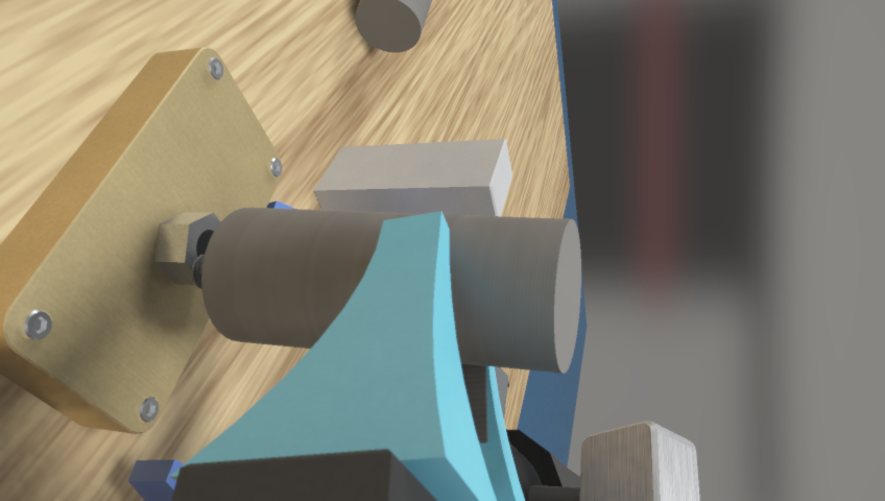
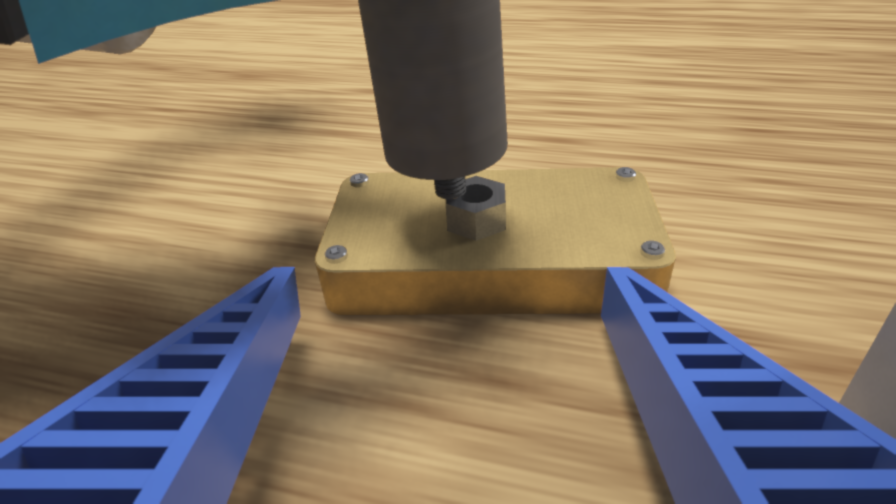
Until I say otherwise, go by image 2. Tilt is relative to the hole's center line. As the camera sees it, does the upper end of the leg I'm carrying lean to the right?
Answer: No

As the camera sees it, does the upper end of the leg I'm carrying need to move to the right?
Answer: Yes

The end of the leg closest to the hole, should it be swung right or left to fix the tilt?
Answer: It should be swung left.

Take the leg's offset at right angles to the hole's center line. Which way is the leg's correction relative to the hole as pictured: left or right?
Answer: Right

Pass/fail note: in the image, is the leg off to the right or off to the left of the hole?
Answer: Off to the left
